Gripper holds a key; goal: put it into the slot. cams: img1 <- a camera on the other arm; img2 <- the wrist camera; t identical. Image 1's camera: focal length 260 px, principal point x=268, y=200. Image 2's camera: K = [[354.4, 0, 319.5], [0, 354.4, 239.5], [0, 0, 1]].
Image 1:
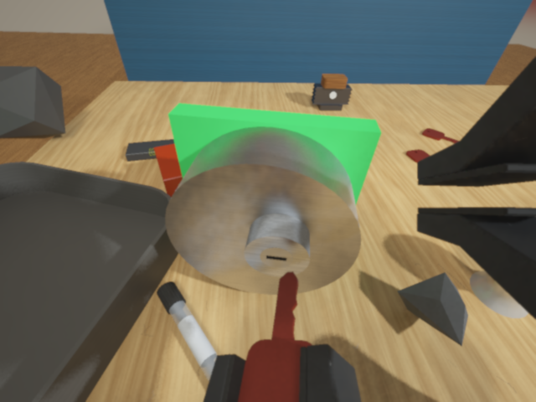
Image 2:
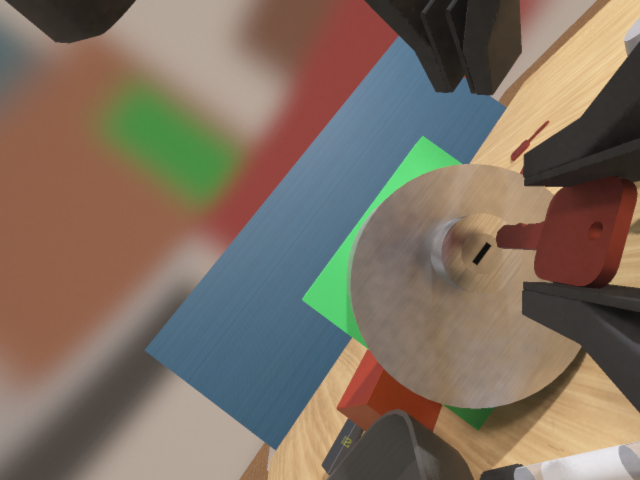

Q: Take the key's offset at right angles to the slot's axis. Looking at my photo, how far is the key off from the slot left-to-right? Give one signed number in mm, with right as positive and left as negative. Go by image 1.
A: +6.4 mm
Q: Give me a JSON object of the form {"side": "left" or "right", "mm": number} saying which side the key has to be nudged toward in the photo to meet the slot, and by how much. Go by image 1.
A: {"side": "left", "mm": 6.4}
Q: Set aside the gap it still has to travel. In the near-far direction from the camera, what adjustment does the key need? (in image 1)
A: Move it farther from the camera.
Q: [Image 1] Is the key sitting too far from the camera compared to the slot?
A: No
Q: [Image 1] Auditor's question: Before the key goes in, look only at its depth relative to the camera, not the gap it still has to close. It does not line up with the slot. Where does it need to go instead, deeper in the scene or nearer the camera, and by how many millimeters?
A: Deeper in the scene, 1.3 mm
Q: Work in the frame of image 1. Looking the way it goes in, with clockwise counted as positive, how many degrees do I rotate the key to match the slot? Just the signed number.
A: +22
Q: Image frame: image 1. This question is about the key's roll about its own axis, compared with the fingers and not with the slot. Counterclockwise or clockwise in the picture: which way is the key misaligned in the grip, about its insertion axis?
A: clockwise
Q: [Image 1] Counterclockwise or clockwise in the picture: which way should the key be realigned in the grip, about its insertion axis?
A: counterclockwise
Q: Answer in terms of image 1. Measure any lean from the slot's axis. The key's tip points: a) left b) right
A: b
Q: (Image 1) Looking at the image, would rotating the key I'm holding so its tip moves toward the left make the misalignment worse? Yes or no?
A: No
